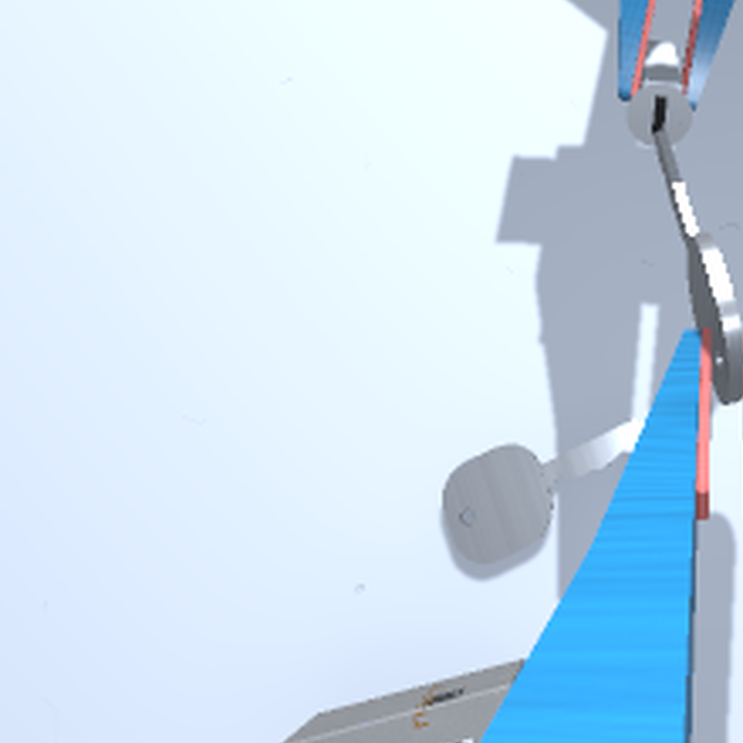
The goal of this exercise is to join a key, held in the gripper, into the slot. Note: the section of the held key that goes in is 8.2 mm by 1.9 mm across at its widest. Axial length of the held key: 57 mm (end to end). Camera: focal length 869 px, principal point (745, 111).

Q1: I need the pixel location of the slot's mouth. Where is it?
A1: (659, 115)
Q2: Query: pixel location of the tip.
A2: (658, 134)
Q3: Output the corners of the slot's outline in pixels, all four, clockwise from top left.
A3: (656, 95), (667, 96), (662, 136), (651, 134)
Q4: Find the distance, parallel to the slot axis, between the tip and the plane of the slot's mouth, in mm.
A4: Unclear from nearly end-on: probably 1 to 20 mm. A look from the side would help.
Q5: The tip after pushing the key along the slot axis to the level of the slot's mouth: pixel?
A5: (657, 125)
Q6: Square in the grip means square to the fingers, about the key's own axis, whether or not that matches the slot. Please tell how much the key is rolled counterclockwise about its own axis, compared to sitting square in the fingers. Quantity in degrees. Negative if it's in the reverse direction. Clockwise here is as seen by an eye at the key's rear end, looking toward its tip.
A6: -3
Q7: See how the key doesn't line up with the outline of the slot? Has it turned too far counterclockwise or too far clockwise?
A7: counterclockwise
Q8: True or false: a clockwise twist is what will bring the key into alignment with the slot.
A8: True
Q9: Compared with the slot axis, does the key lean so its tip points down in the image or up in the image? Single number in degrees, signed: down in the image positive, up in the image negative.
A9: -32
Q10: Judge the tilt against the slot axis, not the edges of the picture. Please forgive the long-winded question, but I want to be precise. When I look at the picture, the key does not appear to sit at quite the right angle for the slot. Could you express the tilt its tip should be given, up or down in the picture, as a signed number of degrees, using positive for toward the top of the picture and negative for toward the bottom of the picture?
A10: -32°
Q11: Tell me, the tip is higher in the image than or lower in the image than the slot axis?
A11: Lower
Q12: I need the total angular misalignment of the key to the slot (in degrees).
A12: 35°
